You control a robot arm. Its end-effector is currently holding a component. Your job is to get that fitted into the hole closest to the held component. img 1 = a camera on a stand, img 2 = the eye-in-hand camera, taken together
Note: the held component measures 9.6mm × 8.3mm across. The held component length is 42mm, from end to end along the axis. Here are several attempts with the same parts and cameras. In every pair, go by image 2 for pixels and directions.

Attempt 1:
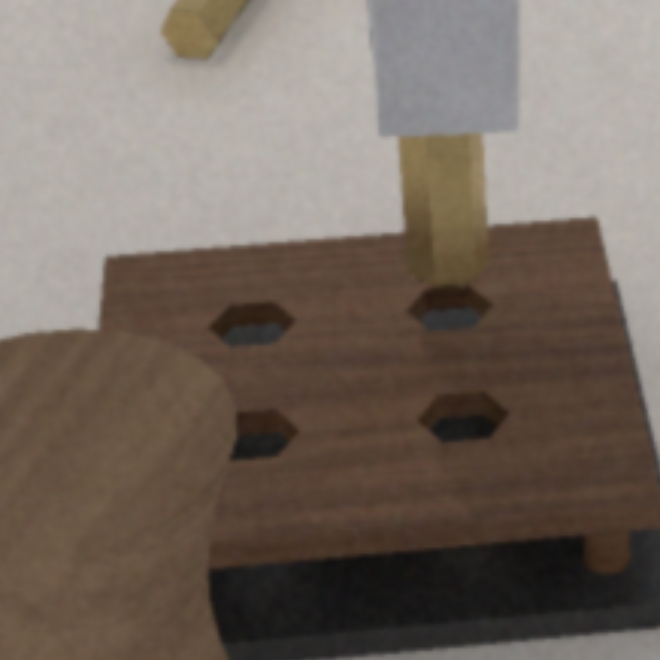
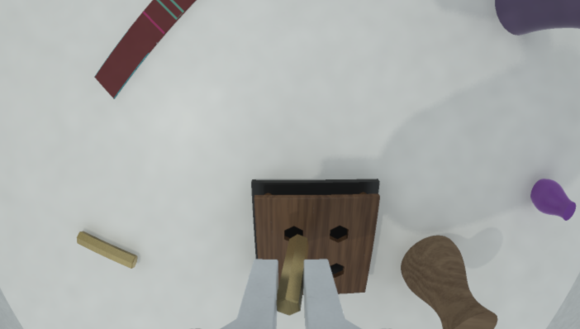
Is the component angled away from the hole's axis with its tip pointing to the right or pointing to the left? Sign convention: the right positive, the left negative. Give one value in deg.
+6.7
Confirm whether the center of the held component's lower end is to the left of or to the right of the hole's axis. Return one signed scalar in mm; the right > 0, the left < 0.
+2
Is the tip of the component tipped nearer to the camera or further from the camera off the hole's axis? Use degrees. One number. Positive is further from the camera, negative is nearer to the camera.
+1.0
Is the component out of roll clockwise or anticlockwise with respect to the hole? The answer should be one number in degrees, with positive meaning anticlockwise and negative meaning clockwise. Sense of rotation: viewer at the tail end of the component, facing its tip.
+8.2
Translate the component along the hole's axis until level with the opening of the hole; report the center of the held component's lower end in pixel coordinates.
[298, 234]
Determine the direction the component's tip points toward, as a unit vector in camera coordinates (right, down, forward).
[0.12, -0.26, 0.96]

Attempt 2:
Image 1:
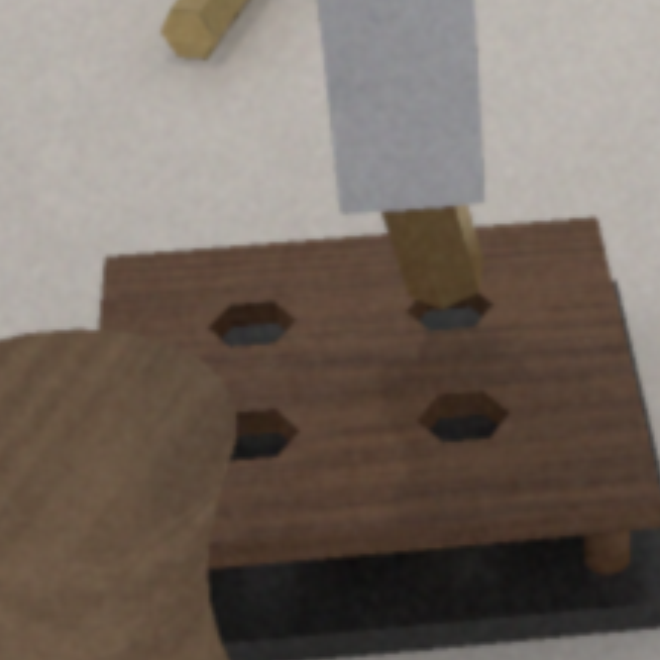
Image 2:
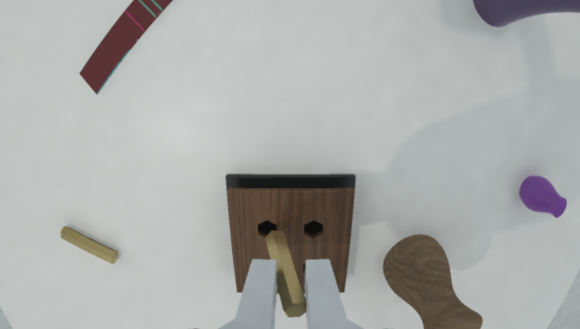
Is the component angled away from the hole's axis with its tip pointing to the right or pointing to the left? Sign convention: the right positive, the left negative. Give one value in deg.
-13.6
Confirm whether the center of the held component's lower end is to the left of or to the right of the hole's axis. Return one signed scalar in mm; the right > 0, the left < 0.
+4
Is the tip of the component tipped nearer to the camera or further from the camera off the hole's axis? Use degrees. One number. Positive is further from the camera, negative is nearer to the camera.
-8.1
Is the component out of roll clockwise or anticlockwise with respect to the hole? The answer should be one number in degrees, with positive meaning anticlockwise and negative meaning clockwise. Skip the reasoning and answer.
+18.1
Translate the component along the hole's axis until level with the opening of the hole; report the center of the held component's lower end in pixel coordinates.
[275, 230]
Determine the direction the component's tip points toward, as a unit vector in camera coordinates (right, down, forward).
[-0.22, -0.39, 0.90]
